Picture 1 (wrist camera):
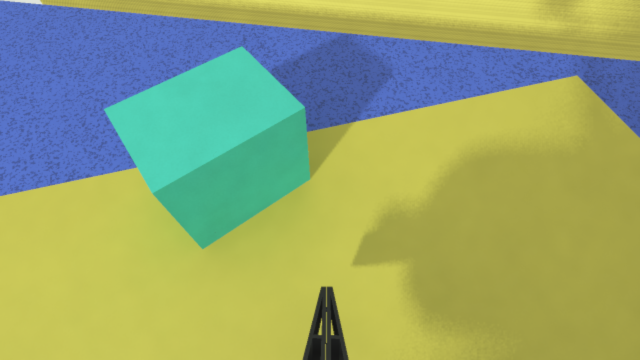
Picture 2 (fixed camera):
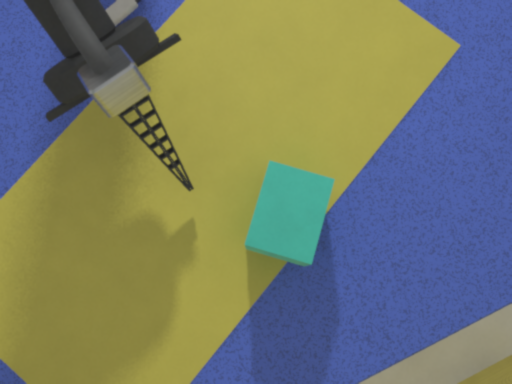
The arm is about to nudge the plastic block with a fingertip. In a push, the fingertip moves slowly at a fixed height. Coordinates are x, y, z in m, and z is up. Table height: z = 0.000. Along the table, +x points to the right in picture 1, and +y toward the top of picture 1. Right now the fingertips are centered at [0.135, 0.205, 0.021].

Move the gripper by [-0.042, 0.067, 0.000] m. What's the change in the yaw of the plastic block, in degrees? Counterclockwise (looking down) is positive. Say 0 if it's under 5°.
7

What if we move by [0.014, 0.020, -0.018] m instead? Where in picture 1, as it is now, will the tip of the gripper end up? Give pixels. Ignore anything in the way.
[352, 266]

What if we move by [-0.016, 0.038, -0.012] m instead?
[297, 230]

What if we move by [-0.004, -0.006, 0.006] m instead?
[317, 306]
